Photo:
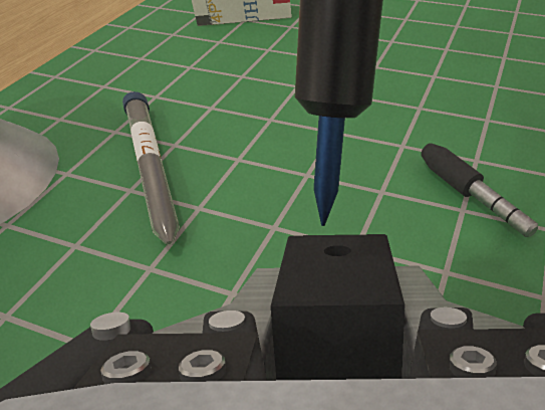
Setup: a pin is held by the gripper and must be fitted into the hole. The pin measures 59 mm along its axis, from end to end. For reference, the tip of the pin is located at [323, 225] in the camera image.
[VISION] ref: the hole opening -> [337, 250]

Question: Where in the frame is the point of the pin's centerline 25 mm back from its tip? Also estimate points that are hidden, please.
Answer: [337, 54]
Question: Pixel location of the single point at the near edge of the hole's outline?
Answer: [337, 256]
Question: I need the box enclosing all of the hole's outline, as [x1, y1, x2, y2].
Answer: [323, 245, 350, 256]
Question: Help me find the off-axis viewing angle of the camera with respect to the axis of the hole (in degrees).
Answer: 66.3°
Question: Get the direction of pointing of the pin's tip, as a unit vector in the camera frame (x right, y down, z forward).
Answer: [-0.09, 0.93, 0.34]
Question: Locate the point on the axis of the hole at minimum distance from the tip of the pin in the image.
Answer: [336, 216]
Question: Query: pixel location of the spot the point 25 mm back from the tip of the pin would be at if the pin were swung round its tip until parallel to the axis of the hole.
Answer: [317, 53]
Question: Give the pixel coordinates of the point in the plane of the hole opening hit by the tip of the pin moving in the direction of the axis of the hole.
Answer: [324, 261]
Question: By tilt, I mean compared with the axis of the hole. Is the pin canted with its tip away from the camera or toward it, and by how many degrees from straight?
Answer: Tip toward the camera, 2.2°
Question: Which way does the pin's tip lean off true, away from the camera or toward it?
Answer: Toward
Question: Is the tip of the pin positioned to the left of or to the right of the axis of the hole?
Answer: left
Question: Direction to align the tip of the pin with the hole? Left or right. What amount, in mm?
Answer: right, 2.2 mm
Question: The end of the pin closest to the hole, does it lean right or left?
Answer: It leans left.
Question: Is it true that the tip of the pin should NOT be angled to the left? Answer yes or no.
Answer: yes
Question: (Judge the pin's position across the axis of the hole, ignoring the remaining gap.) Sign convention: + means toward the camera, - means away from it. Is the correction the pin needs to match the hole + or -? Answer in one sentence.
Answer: The correction is -.
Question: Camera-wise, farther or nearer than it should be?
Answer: Nearer
